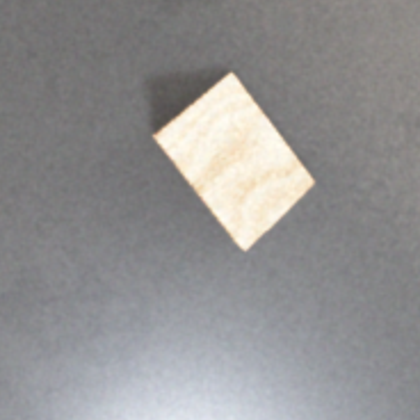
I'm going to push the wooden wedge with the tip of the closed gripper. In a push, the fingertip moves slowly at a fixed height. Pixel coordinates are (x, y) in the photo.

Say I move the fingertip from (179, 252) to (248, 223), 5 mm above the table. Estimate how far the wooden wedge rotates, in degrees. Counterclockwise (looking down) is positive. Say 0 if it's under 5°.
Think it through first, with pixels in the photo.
In the photo, it goes mostly right.
The center of mass is at (225, 167).
The push's line passes below the center of mass.
Pushing right, below the center of mass, turns it counterclockwise.
Answer: 29
